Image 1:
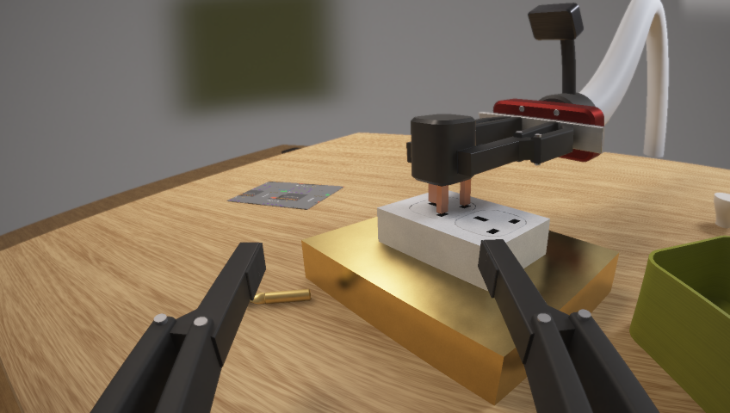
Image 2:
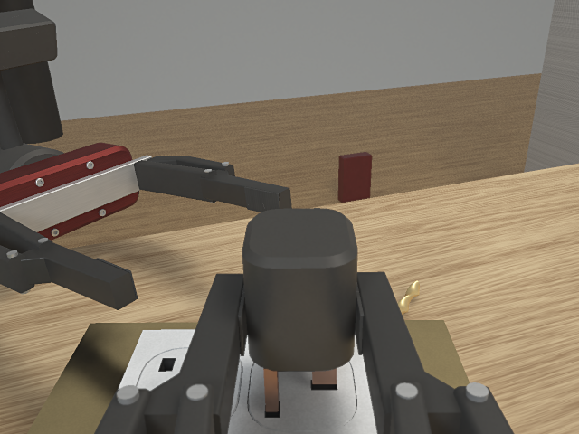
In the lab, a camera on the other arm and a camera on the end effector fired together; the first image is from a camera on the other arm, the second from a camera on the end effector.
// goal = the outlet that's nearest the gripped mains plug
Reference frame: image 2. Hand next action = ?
It's lined up and straight, so push it straight in.
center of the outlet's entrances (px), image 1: (443, 206)
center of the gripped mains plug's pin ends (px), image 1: (442, 205)
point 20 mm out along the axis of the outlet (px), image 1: (443, 177)
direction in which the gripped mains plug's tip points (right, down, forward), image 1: [0.04, 0.95, 0.32]
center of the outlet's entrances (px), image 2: (301, 385)
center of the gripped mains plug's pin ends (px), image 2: (301, 381)
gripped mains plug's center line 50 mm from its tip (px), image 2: (299, 251)
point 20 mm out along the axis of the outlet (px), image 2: (301, 337)
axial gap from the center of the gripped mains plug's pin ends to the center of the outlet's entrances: 1 mm
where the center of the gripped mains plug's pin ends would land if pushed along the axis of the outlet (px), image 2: (301, 384)
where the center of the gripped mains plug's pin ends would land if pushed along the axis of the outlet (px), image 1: (442, 207)
